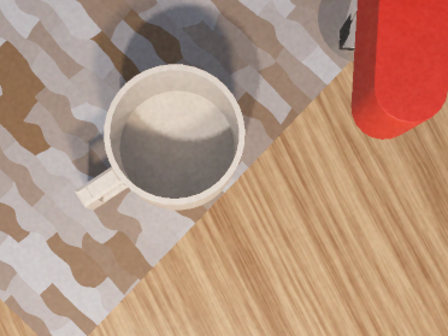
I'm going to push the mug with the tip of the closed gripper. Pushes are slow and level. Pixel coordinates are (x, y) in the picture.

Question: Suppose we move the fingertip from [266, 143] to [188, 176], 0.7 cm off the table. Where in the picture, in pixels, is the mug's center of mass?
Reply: [168, 147]

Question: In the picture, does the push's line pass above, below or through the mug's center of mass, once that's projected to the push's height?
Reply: Below it

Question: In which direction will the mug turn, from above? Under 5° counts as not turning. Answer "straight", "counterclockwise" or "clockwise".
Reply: clockwise
